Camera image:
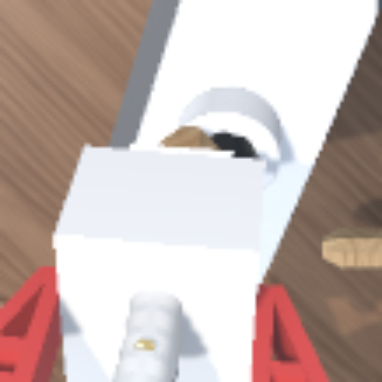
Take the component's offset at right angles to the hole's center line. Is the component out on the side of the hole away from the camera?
No
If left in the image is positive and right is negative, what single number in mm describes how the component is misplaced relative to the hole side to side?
+7.3 mm
